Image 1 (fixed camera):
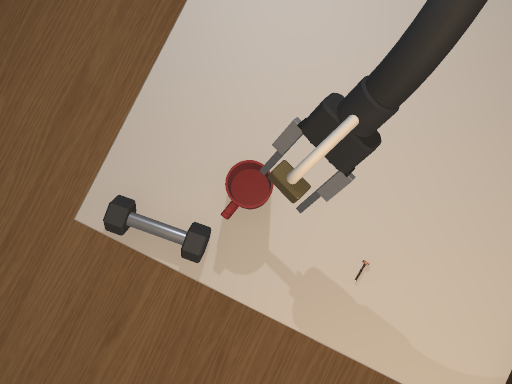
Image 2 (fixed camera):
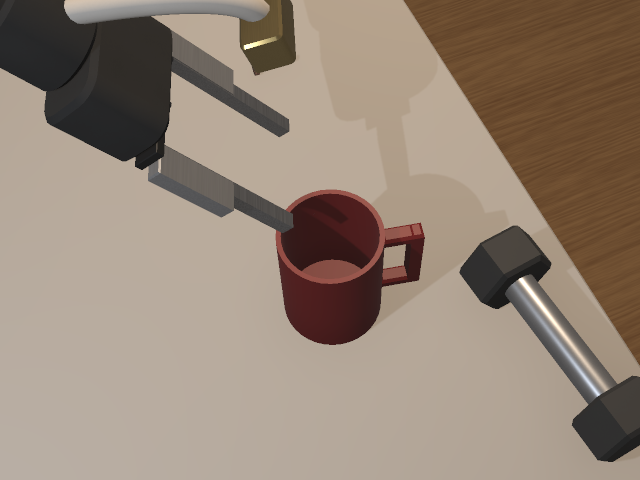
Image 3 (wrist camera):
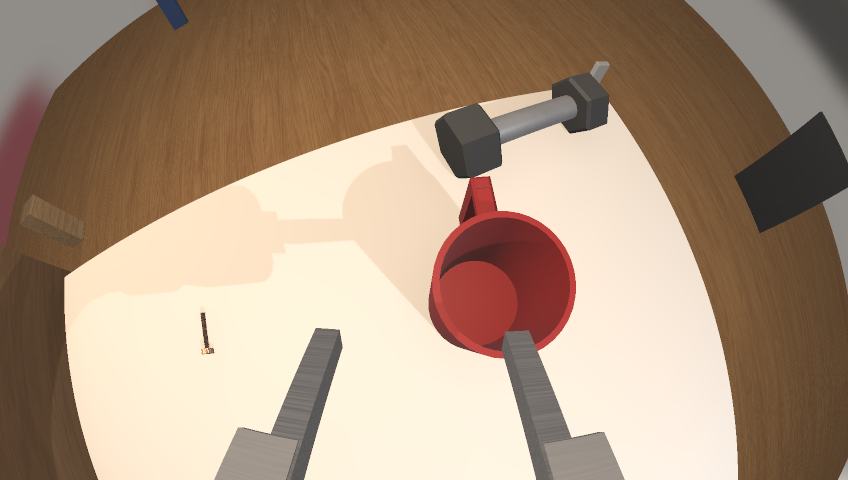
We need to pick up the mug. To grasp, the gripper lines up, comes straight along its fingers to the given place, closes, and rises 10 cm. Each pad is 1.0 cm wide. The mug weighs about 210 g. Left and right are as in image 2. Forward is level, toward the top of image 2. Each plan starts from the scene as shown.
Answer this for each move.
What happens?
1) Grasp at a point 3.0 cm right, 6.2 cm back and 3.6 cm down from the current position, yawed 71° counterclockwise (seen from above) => A finger hits the mug on the way in.
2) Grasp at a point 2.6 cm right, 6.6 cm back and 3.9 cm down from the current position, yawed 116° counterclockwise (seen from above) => A finger hits the mug on the way in.
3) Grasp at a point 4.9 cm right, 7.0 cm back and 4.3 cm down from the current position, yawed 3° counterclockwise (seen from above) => It's held firmly, and lifts cleanly.
